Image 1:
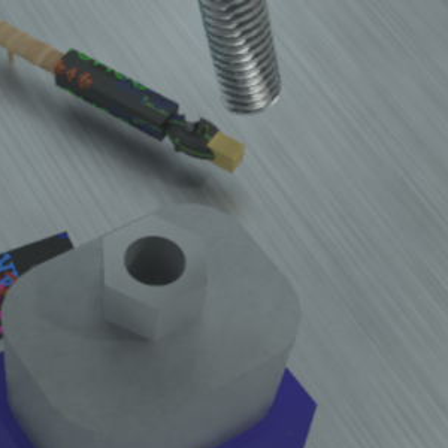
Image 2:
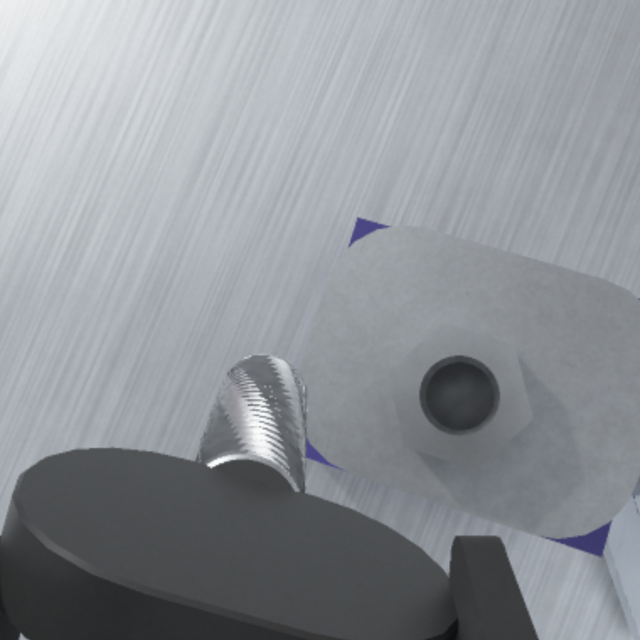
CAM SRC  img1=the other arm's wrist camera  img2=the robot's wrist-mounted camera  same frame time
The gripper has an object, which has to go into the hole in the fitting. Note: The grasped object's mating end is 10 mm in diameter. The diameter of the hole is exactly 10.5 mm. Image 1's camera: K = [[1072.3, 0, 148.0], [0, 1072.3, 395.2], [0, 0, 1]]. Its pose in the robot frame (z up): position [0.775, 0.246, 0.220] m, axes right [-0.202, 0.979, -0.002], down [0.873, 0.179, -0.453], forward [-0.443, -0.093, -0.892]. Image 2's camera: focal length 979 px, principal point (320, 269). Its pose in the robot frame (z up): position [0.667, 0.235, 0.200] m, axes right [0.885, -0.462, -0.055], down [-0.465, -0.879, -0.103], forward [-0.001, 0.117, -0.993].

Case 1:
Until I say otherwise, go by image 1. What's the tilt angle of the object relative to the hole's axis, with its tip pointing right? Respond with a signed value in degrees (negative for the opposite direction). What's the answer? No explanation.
18
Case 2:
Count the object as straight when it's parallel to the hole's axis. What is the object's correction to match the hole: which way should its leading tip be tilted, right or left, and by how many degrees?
Left, 18 degrees
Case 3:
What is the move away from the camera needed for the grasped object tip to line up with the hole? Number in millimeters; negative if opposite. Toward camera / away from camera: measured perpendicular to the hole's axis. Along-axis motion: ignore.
-18.9
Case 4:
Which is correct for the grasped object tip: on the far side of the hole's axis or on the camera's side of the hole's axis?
far side
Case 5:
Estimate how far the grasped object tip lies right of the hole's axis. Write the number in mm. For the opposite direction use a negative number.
10.8
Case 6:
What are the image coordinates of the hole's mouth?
(154, 260)
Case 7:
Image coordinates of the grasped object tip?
(251, 95)
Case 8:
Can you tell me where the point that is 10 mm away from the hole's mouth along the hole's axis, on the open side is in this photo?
(159, 222)
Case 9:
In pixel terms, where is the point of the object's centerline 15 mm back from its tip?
(235, 17)
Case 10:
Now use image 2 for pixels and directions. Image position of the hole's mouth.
(459, 395)
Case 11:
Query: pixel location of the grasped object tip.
(263, 395)
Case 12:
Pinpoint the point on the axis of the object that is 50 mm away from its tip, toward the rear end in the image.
(224, 614)
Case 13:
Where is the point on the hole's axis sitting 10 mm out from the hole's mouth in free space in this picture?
(459, 395)
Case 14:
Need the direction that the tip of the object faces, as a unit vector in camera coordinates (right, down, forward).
[-0.01, -0.15, 0.99]
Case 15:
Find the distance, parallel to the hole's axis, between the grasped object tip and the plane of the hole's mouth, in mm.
21.8 mm
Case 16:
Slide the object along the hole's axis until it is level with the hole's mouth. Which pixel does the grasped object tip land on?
(295, 395)
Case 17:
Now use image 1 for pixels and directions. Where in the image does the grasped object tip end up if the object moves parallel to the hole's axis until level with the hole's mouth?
(232, 186)
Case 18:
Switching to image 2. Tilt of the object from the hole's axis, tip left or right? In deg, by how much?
left, 8°
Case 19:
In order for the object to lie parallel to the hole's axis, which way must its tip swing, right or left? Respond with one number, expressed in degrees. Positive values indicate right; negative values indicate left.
8
